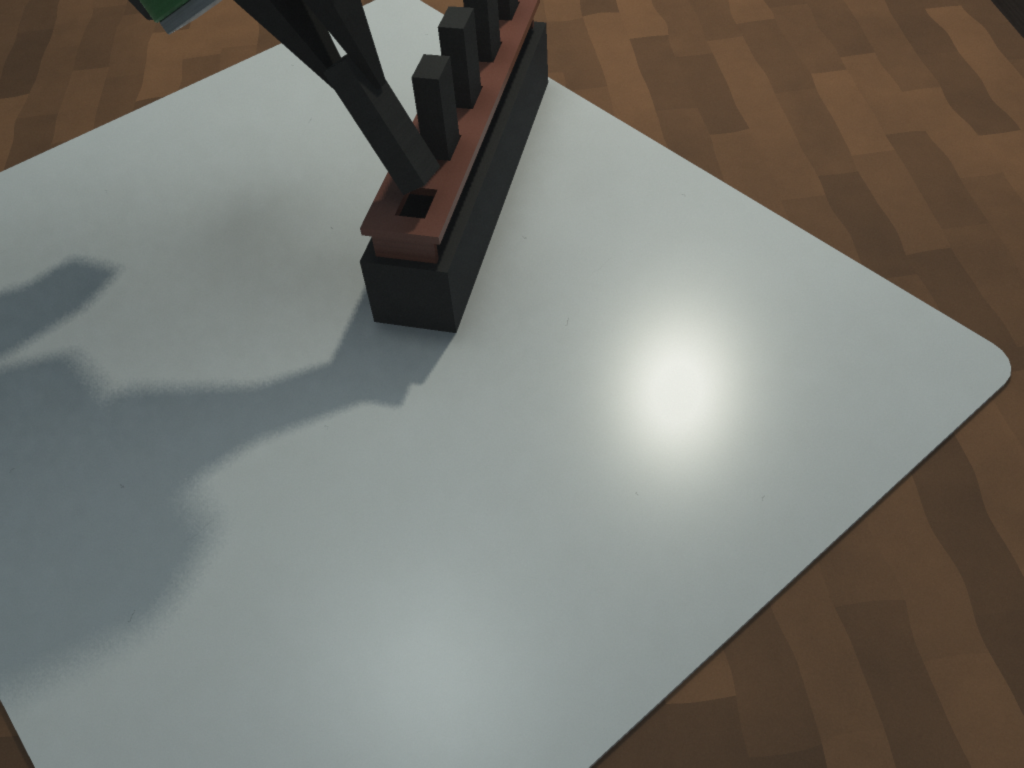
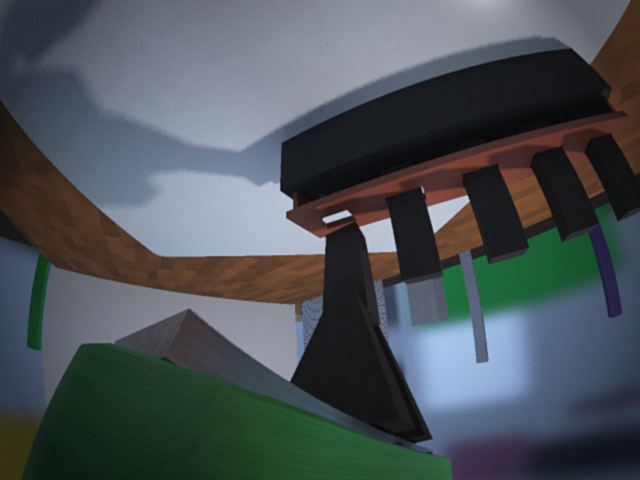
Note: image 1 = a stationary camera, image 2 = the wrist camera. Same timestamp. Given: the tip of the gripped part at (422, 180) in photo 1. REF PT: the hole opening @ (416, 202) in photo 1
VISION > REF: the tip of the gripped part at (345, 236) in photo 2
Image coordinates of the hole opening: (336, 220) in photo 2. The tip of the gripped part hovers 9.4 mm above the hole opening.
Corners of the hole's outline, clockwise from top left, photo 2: (314, 221), (346, 210), (357, 220), (327, 229)
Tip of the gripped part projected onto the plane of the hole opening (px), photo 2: (343, 220)
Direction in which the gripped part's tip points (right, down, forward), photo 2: [0.04, -0.56, 0.83]

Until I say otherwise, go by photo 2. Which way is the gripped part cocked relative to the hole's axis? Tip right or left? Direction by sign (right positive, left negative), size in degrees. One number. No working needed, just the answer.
1.5
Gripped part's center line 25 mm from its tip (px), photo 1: (389, 129)
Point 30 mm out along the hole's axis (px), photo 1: (406, 144)
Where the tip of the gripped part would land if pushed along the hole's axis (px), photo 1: (424, 198)

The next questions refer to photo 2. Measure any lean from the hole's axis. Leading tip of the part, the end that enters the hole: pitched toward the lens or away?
Away
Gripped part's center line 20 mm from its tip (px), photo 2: (347, 259)
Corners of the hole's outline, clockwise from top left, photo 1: (408, 186), (437, 189), (424, 218), (394, 215)
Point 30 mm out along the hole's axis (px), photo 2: (341, 273)

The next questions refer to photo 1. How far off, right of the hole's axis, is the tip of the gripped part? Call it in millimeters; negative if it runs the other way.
4

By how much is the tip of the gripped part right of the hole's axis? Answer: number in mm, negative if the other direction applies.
4

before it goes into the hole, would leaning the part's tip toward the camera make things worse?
yes

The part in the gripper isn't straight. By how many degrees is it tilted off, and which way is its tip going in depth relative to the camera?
25.3°, tip toward the camera

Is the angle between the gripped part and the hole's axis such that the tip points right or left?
Right

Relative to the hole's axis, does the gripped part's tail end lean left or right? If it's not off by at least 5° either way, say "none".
Left

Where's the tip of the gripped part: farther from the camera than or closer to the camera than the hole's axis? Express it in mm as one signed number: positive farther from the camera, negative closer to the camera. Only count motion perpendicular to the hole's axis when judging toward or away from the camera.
2

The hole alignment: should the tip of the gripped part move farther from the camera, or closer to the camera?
Closer
